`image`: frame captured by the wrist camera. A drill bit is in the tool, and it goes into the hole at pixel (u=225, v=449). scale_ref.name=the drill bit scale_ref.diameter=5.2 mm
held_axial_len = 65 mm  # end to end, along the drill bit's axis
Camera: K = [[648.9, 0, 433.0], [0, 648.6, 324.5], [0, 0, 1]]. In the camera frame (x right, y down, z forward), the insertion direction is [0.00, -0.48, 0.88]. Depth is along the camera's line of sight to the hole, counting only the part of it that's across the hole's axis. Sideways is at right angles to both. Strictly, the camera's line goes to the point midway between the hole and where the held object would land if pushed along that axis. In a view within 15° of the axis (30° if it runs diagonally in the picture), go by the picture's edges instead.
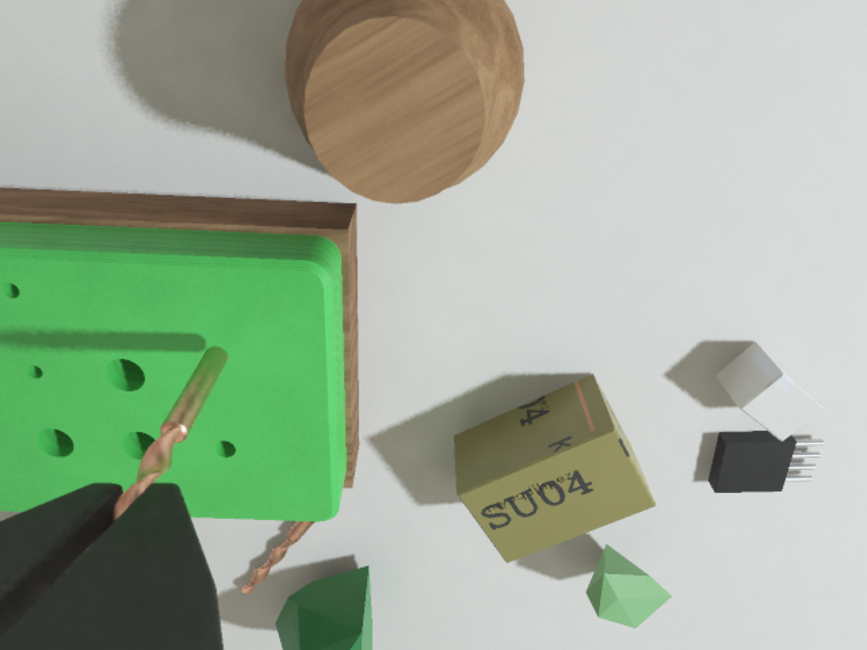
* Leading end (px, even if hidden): [217, 354]
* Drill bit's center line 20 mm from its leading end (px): [188, 405]
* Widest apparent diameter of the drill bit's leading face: 19 px
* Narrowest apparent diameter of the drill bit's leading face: 15 px
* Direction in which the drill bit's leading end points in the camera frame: [0.00, -0.48, 0.88]
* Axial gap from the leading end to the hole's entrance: 5.3 mm
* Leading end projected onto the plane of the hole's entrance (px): [223, 343]

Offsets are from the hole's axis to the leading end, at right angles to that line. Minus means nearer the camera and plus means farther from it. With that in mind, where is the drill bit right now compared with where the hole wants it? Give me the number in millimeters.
-30.2 mm

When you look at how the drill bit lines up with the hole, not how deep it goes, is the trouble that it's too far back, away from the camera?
No

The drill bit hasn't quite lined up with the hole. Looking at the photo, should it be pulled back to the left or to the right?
It should be pulled back to the right.

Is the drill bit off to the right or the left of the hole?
It's off to the left.
